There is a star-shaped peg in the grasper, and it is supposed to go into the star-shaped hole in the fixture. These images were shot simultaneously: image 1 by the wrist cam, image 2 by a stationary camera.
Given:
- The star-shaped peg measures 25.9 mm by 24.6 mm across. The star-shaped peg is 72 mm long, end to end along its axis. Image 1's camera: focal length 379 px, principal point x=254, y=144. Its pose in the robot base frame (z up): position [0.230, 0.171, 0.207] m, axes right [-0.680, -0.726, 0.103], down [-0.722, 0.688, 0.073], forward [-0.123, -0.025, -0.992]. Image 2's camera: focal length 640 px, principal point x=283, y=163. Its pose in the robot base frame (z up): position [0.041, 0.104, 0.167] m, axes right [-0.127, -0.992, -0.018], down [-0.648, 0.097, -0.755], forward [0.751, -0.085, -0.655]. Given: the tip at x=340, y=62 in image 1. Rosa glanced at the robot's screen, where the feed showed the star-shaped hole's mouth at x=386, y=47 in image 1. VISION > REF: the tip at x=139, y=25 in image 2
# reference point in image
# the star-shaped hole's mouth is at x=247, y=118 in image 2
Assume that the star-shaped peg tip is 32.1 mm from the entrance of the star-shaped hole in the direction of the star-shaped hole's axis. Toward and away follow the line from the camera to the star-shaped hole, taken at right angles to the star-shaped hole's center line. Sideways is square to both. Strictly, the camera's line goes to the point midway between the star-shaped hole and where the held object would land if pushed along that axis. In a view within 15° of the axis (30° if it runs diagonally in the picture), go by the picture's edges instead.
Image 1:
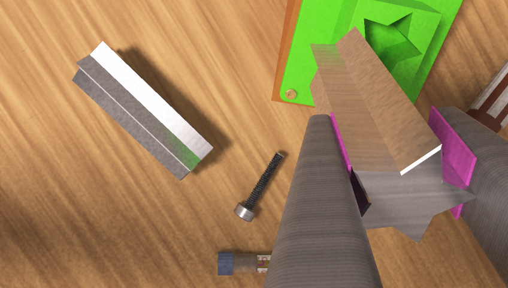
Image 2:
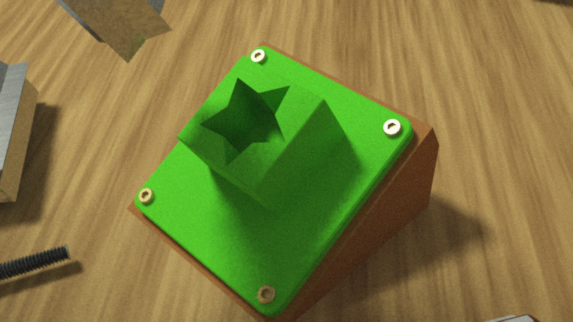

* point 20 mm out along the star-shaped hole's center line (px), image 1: x=401, y=64
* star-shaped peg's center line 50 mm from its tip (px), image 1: x=377, y=139
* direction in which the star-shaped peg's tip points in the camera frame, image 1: [0.01, -0.55, 0.83]
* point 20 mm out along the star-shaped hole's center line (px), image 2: x=218, y=84
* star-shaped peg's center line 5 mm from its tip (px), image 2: x=129, y=15
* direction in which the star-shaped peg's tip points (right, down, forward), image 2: [0.38, 0.43, 0.82]
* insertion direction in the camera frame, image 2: [0.36, 0.43, 0.83]
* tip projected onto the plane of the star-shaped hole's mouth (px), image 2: x=191, y=83
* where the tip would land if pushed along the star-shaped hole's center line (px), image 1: x=325, y=34
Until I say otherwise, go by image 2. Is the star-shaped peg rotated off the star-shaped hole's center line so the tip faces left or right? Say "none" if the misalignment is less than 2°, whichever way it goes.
none
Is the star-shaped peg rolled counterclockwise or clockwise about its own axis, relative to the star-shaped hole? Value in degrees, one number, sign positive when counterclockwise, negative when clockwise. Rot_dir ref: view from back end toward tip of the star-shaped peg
+15
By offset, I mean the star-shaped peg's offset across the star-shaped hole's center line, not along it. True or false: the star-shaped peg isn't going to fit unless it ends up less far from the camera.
True
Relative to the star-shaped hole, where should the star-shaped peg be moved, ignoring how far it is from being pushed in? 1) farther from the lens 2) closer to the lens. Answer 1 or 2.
2
